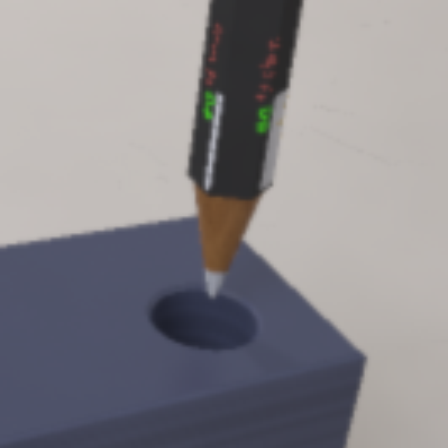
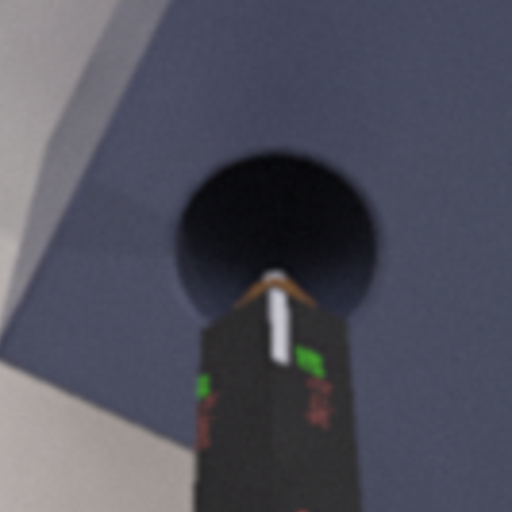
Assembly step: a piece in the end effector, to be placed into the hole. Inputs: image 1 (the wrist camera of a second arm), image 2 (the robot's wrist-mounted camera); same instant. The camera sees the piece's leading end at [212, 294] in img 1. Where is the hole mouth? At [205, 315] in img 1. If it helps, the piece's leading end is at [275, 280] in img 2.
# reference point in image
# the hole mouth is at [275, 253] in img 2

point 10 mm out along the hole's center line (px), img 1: [216, 248]
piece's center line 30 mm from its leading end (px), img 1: [245, 74]
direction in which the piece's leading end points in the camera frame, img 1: [-0.12, 0.87, 0.48]
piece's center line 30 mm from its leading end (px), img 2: [278, 448]
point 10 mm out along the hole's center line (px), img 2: [274, 302]
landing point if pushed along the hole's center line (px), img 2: [275, 266]
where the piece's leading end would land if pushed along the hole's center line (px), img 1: [209, 313]
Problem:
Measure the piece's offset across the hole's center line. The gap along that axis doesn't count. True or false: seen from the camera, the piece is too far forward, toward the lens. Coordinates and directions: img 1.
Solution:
False
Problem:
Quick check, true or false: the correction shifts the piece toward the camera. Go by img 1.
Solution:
True
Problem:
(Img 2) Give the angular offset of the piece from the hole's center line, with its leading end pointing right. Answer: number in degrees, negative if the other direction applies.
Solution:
-0.7
